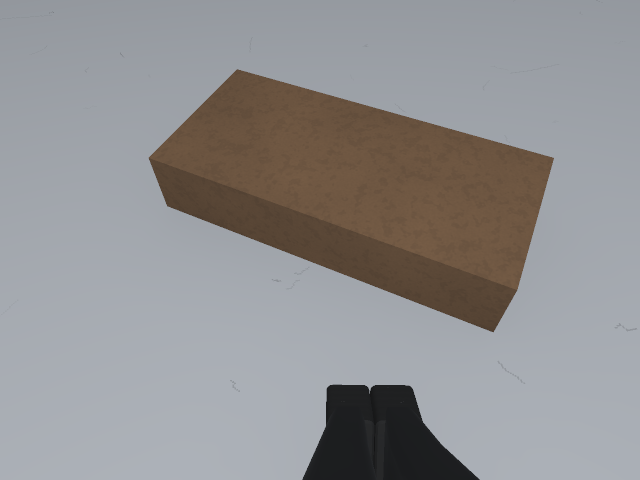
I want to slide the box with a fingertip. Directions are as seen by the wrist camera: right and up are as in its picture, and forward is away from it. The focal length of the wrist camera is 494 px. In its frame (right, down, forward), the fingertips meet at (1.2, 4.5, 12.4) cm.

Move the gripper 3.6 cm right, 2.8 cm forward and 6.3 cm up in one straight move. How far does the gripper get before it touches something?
About 3.7 cm
